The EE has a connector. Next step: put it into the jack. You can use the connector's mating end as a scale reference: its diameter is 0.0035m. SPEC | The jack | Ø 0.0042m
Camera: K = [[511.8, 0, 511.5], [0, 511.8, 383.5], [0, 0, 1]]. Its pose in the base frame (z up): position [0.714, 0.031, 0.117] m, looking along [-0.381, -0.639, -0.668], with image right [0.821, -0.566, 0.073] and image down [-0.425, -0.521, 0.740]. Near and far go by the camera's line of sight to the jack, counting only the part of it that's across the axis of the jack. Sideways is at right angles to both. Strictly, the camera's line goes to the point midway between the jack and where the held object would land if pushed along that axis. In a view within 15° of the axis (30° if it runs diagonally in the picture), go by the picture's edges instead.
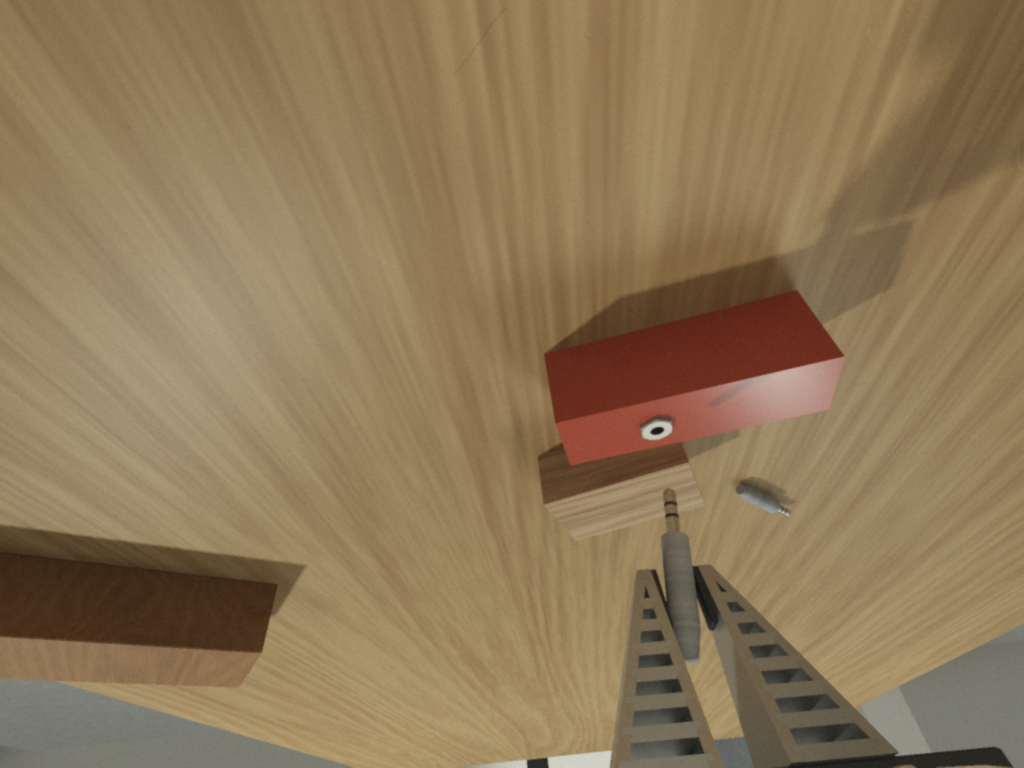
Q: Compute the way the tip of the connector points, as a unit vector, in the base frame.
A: [0.14, -0.11, -0.98]

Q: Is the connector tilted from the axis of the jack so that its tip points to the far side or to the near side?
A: Far side

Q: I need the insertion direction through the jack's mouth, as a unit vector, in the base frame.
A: [0.00, 0.00, -1.00]

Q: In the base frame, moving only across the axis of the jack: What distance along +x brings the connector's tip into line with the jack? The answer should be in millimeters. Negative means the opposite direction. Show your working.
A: Move right ≈ 2.1 mm, along [0.97, -0.22, 0.00]
Move to the far side ≈ -4.8 mm, along [-0.22, -0.97, 0.00]
x: 2.1 × 0.97 + -4.8 × -0.22 = 3.1 mm
Answer: 3.1

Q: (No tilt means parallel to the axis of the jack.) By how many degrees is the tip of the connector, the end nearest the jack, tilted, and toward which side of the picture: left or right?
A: 9° to the right

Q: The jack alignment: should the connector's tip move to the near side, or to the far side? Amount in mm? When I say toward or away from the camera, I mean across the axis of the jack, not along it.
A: Near side, 4.8 mm

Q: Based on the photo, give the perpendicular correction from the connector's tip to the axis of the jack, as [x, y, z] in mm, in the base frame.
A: [3.1, 4.2, 0.0]

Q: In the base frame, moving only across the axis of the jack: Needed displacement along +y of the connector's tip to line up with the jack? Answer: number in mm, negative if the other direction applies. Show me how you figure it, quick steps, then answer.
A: Move right ≈ 2.1 mm, along [0.97, -0.22, 0.00]
Move to the far side ≈ -4.8 mm, along [-0.22, -0.97, 0.00]
y: 2.1 × -0.22 + -4.8 × -0.97 = 4.2 mm
Answer: 4.2
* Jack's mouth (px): (657, 430)
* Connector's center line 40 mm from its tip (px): (686, 645)
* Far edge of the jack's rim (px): (658, 434)
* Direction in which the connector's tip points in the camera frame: [0.11, -0.73, 0.68]
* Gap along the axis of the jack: 16.9 mm
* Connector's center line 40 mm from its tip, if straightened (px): (718, 647)
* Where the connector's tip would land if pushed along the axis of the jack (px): (653, 441)
